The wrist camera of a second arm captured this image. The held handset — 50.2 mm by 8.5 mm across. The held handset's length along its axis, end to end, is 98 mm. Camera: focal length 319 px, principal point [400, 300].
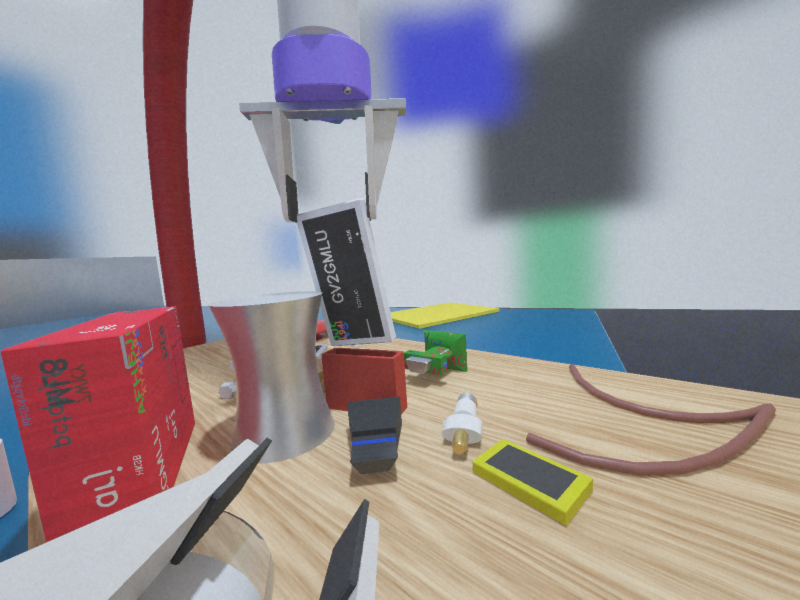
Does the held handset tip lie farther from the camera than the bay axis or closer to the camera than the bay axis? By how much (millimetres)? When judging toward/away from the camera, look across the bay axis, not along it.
Hard to tell from this view: somewhere between 1 mm closer and 10 mm farther. A closer look or another angle would help.
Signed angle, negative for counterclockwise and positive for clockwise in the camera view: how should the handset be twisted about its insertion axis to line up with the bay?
3°
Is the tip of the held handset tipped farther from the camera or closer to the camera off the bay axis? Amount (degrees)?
Farther, 5°
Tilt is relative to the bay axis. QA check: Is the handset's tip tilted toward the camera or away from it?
The tip is tilted 5° away from the camera.
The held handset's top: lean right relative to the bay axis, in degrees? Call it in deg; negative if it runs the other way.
-9
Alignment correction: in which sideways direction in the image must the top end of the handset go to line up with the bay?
Right
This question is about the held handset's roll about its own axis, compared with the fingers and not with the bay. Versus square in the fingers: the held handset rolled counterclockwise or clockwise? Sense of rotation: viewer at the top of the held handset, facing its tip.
Clockwise
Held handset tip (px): [363, 342]
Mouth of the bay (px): [361, 352]
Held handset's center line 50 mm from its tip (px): [346, 276]
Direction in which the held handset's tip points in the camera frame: [0.21, 0.95, 0.23]
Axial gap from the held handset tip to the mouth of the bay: 7 mm
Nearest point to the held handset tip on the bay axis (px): [360, 343]
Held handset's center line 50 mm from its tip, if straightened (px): [357, 274]
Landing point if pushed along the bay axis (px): [363, 351]
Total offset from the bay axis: 3 mm
